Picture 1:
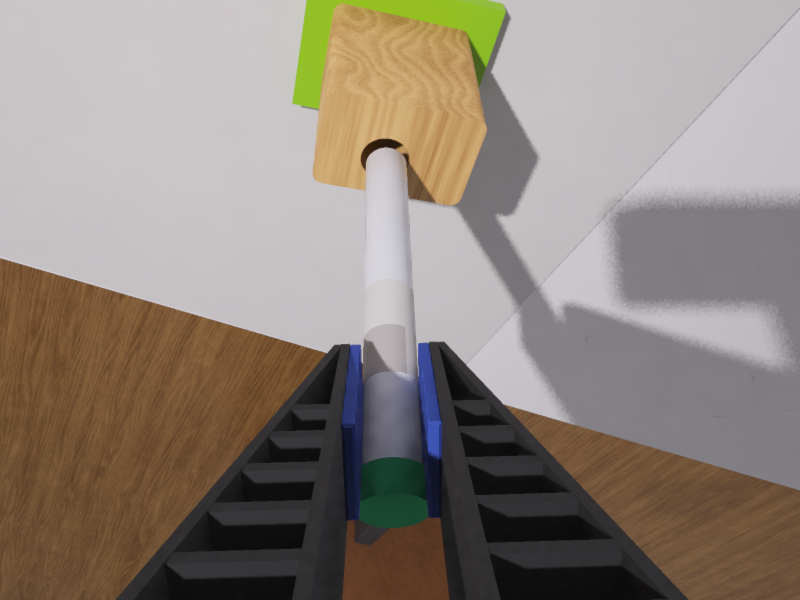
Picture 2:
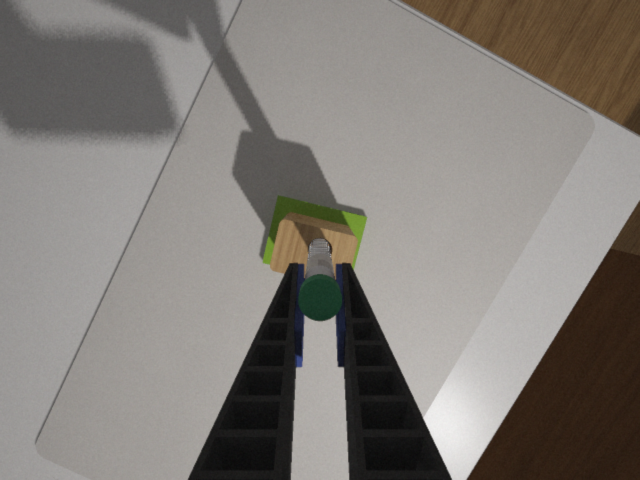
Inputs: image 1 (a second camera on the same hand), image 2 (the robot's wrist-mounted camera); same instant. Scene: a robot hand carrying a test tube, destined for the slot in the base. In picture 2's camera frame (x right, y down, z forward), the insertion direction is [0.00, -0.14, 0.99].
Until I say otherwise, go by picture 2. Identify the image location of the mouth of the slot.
(319, 250)
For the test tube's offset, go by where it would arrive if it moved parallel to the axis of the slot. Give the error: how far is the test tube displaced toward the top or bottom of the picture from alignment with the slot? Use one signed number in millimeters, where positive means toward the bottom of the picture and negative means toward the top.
-1 mm
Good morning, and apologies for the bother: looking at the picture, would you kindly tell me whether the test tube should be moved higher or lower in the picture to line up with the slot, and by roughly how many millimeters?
Lower, by 1 mm
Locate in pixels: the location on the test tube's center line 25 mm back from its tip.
(319, 256)
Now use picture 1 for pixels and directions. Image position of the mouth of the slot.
(385, 159)
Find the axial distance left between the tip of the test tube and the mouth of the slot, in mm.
0 mm
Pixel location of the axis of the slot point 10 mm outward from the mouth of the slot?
(385, 181)
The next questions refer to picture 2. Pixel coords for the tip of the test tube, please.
(319, 248)
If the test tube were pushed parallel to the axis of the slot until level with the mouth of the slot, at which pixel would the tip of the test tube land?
(319, 248)
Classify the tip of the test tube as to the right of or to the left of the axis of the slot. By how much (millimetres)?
0 mm
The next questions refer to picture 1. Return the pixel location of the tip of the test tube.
(386, 162)
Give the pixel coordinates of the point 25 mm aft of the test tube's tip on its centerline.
(387, 222)
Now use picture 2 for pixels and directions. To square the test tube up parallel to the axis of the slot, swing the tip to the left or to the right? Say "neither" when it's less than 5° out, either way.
neither
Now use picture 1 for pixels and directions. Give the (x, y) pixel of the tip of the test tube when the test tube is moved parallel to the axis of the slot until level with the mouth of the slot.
(386, 162)
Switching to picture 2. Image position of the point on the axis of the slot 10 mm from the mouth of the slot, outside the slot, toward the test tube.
(320, 253)
